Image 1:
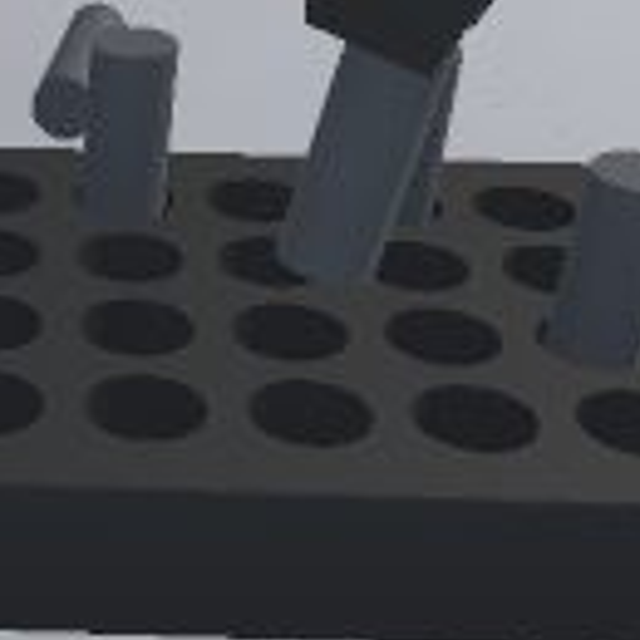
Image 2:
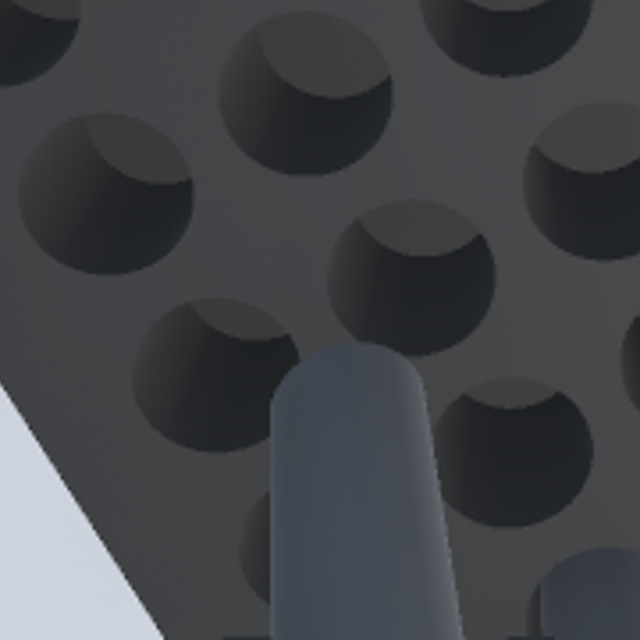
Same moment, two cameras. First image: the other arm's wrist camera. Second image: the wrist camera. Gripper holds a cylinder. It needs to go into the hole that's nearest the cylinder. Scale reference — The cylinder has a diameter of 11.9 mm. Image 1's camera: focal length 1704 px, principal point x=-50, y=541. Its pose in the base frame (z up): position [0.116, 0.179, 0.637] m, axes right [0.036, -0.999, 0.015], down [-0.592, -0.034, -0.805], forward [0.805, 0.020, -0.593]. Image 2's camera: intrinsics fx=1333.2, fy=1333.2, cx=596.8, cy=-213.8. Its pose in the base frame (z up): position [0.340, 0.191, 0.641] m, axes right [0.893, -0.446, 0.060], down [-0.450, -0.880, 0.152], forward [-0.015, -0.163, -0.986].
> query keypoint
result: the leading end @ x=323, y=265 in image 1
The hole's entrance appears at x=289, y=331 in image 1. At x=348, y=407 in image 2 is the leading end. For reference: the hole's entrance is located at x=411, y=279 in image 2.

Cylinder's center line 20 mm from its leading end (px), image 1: x=381, y=101
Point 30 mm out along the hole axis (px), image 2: x=375, y=519
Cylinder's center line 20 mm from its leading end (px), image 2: x=366, y=628
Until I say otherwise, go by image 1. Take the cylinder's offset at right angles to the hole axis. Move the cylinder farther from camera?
Yes
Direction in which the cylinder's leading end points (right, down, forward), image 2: [-0.23, -0.28, 0.93]
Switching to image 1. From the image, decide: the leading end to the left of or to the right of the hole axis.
Right
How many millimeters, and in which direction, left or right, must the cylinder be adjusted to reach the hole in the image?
3 mm, left
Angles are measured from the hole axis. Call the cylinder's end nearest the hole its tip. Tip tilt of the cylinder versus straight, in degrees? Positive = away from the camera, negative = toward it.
-7.8°
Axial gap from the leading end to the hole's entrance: 12 mm
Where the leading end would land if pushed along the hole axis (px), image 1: x=308, y=353
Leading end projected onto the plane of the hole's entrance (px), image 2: x=365, y=322
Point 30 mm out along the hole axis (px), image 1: x=324, y=100
